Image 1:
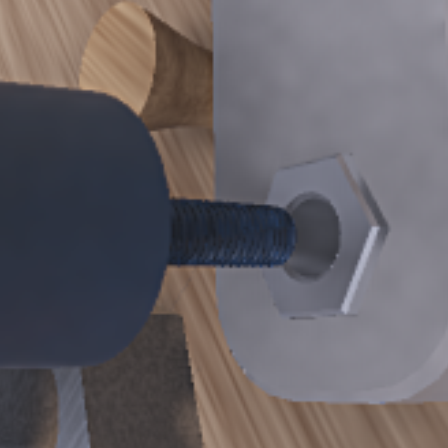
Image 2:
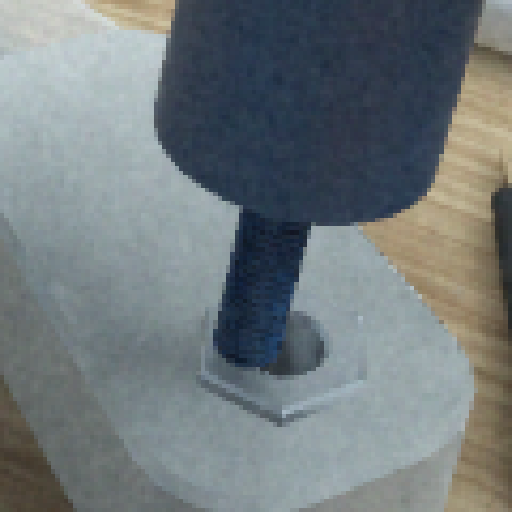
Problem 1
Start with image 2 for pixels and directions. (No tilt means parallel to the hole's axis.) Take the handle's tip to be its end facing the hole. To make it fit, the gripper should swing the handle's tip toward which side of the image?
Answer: Right
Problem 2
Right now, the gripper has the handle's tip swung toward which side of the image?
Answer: Left
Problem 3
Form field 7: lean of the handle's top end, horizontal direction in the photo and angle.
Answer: Right, 7.3°
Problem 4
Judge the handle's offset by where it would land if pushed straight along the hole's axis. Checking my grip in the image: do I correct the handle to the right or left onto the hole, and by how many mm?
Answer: Right, 3 mm
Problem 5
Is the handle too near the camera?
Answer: Yes
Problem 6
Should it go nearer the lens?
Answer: No
